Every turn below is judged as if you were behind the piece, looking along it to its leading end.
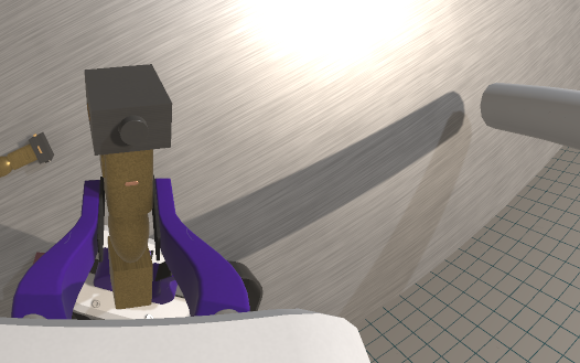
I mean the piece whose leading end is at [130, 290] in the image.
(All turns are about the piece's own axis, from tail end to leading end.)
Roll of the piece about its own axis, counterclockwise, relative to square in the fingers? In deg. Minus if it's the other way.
8
